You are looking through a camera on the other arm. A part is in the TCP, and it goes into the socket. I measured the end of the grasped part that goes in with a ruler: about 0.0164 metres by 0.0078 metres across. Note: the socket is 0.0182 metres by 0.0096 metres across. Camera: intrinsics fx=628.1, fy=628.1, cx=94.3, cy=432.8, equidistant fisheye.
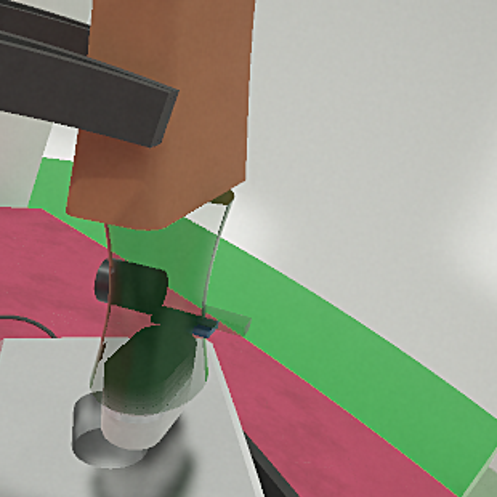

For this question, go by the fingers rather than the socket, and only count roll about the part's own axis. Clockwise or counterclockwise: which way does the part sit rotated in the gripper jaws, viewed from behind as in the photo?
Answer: Clockwise
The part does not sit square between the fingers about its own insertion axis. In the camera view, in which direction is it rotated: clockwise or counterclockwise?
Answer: Clockwise
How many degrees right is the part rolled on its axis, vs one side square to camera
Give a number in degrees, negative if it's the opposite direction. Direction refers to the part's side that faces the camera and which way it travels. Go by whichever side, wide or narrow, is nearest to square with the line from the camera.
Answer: -21
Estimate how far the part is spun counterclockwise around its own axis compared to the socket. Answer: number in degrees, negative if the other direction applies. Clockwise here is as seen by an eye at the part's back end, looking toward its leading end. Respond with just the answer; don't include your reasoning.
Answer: -29
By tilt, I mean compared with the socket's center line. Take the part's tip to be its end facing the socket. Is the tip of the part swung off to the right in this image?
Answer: No.
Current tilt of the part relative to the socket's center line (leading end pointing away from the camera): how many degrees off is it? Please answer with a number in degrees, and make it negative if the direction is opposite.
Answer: 2
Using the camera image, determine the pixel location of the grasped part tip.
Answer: [146, 415]
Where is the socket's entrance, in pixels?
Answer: [109, 425]
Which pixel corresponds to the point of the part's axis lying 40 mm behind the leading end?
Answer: [177, 97]
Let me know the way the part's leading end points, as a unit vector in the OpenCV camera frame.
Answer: [-0.04, 0.80, 0.59]
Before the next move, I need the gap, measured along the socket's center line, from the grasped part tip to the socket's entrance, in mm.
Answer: 1.5 mm
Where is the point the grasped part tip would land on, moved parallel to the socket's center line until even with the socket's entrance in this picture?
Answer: [145, 425]
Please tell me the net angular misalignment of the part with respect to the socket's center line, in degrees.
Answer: 3 degrees
